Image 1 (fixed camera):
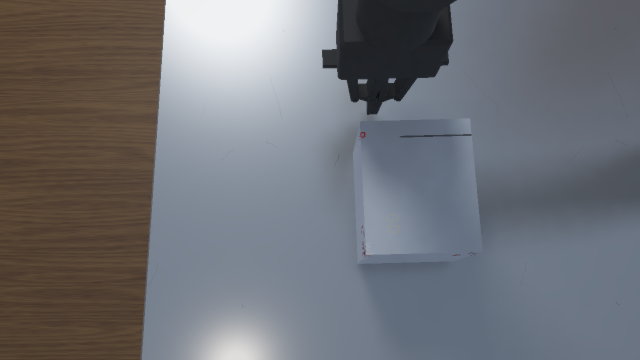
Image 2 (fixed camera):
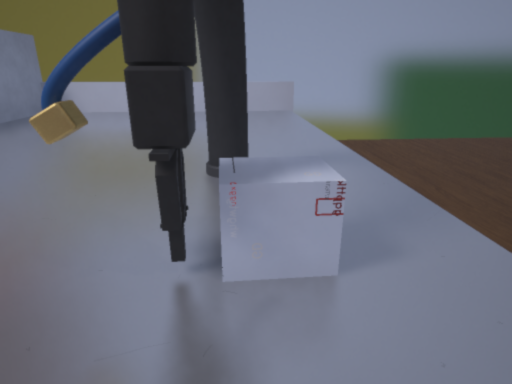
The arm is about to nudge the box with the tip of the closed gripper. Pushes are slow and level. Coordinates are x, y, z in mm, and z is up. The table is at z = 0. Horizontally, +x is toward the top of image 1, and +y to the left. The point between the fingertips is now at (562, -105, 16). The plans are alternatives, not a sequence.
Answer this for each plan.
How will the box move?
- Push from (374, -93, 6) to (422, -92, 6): It slides, and turns clockwise by about 5° (seen from above).
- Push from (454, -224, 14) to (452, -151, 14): It slides, and turns clockwise by about 10° (seen from above).
